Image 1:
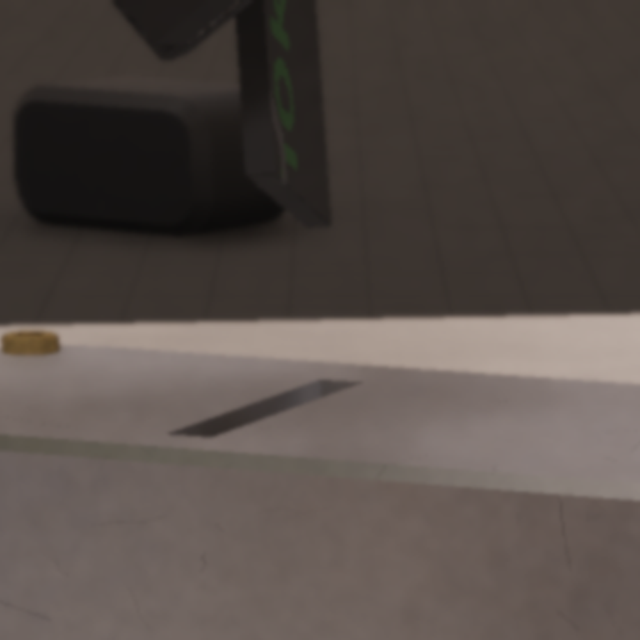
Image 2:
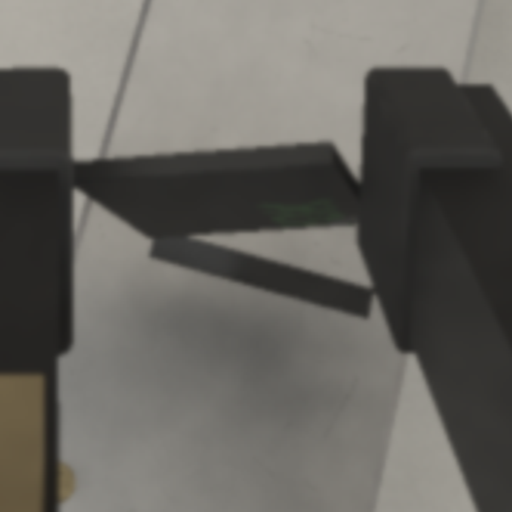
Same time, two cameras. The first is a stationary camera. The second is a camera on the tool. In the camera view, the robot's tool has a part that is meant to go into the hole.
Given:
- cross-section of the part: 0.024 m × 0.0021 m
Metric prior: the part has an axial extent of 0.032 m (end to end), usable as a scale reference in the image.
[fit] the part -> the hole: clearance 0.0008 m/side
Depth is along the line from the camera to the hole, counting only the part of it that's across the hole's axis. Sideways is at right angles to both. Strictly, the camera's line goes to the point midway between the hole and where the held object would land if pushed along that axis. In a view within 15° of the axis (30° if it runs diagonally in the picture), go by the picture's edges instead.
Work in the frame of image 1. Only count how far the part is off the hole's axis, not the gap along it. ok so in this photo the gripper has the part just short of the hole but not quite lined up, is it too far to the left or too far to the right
too far to the right

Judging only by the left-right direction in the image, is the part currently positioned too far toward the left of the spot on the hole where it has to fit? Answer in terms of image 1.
No

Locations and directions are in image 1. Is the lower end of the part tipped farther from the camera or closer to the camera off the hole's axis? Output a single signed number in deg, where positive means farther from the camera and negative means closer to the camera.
-16.6

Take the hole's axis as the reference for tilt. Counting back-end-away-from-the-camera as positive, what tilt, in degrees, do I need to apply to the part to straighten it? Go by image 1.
-16.6 degrees

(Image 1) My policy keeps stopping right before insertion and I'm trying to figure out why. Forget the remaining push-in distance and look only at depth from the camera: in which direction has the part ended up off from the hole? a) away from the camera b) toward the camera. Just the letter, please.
a

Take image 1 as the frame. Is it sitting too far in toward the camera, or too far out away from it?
Too far out away from it

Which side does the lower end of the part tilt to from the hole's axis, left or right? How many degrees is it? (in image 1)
2.4° right

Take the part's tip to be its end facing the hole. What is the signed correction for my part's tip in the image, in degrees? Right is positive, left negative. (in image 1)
-2.4°

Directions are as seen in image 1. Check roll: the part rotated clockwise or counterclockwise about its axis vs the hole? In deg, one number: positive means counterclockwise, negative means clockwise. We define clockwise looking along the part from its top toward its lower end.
16.4
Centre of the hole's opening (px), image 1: (268, 407)
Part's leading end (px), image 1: (290, 203)
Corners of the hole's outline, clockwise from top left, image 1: (164, 434), (320, 379), (363, 382), (211, 437)
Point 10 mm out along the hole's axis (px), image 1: (264, 273)
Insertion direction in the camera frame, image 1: [-0.03, 0.97, 0.24]
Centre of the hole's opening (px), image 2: (261, 273)
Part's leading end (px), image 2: (259, 222)
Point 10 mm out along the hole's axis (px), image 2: (270, 250)
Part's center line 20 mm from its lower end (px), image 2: (223, 187)
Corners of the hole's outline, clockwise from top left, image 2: (155, 226), (375, 288), (368, 320), (147, 257)
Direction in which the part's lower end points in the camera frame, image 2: [0.26, 0.28, 0.92]
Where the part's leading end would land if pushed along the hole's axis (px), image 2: (245, 257)
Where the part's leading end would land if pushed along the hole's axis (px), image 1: (295, 403)

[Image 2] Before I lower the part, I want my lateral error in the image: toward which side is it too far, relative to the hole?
The left.

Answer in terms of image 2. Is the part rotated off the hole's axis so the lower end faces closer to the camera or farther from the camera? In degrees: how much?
11.5° farther

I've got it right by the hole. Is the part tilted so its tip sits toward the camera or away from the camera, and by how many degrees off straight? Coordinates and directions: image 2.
Tip away from the camera, 11.5°
